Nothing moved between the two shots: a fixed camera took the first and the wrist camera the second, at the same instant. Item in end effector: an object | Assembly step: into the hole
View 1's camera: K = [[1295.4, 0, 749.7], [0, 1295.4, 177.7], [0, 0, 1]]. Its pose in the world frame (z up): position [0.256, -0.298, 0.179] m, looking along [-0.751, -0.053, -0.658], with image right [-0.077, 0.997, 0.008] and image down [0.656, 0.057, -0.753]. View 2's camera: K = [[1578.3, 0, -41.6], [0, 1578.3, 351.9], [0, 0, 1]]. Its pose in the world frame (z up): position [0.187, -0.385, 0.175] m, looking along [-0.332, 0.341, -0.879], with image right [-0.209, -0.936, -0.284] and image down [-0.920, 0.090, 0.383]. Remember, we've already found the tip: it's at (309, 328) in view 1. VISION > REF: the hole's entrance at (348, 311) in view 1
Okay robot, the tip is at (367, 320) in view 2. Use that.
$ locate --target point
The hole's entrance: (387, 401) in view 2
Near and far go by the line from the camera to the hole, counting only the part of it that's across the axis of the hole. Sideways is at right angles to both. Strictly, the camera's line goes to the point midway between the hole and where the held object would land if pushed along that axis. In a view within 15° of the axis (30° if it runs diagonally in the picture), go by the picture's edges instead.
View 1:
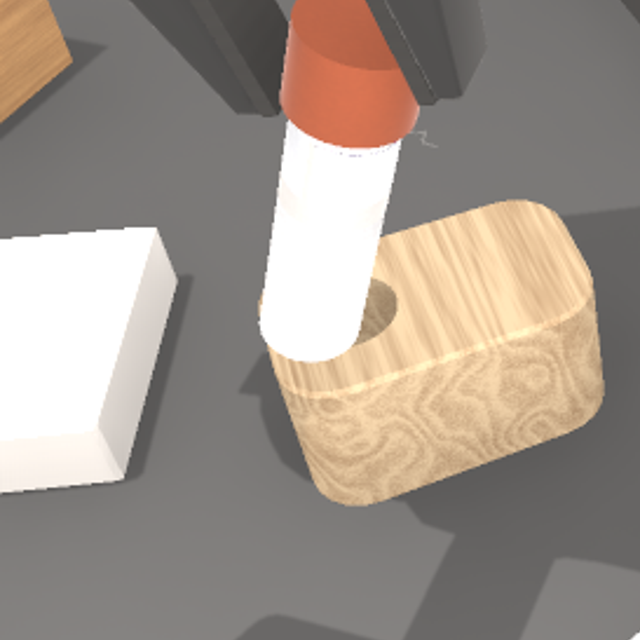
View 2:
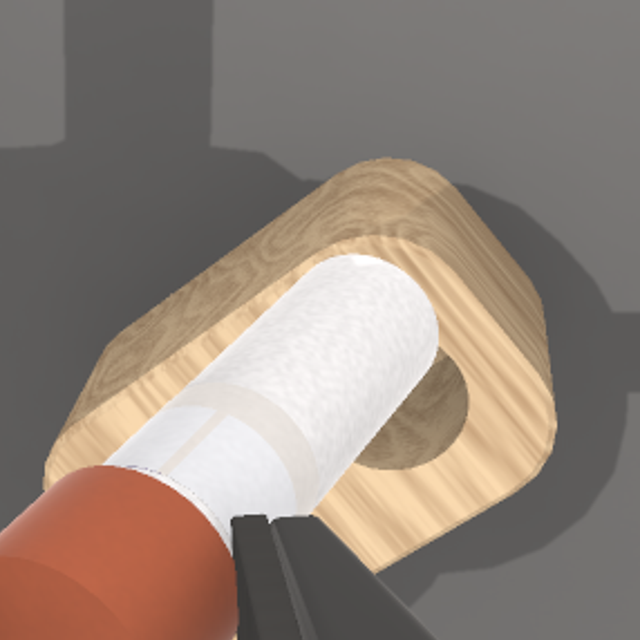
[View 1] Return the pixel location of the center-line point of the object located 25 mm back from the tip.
(331, 208)
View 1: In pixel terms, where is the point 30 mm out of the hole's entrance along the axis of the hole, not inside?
(307, 167)
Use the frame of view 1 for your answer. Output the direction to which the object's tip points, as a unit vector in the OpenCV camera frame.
[-0.33, 0.71, 0.62]
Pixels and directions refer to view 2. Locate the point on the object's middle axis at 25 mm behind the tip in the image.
(249, 446)
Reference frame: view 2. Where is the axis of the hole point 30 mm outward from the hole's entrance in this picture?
(371, 550)
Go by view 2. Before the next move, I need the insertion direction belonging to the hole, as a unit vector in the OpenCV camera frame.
[0.28, -0.38, 0.88]
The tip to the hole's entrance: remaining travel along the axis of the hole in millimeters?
9.5 mm
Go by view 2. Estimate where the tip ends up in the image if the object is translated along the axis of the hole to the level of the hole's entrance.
(373, 285)
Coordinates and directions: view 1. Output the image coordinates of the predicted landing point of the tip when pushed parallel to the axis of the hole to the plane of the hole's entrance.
(322, 370)
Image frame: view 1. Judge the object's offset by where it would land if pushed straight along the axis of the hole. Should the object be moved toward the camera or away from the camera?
away from the camera
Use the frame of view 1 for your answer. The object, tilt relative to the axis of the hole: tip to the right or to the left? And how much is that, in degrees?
16.9 degrees left
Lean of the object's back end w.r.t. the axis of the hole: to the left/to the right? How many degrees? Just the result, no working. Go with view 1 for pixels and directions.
16.9 degrees right
